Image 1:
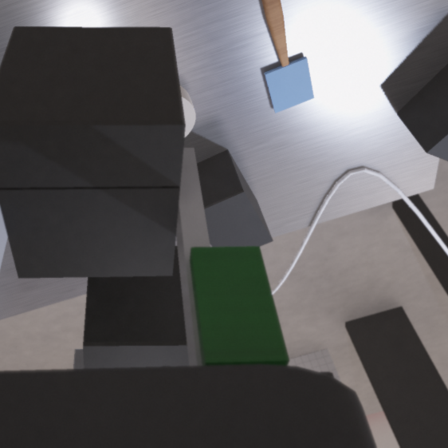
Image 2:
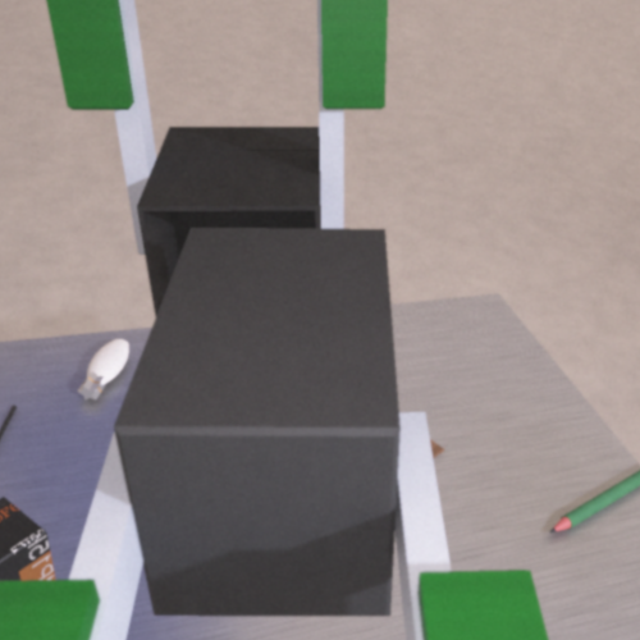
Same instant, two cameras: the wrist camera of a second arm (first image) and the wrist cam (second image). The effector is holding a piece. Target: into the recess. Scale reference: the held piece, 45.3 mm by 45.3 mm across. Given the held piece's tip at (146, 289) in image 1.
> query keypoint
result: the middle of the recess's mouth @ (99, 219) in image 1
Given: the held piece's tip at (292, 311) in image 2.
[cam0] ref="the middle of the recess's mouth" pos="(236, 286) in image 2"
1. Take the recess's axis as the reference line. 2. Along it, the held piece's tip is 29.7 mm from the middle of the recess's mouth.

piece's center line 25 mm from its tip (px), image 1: (143, 326)
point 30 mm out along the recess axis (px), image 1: (102, 270)
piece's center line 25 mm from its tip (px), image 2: (285, 366)
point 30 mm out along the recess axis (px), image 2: (227, 345)
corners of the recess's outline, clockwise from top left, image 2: (142, 211), (315, 210), (318, 352), (166, 354)
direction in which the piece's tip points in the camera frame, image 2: [-0.01, -0.60, 0.80]
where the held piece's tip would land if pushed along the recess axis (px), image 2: (294, 256)
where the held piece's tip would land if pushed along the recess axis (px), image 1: (147, 239)
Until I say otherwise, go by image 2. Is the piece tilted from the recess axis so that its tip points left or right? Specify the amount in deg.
2° right
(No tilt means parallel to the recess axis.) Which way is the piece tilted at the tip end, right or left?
Right
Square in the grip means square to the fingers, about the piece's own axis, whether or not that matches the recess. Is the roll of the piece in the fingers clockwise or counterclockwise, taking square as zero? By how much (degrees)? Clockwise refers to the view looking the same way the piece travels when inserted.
0°
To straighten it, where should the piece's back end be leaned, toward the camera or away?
It should be leaned away from the camera.
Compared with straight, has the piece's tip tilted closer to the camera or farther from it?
Farther from the camera.
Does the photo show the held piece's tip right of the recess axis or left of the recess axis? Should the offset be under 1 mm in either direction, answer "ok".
right
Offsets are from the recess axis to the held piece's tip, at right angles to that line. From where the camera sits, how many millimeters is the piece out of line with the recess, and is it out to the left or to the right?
15.4 mm, to the right
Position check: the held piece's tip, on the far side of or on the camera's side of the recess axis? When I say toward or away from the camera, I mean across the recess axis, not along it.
camera's side
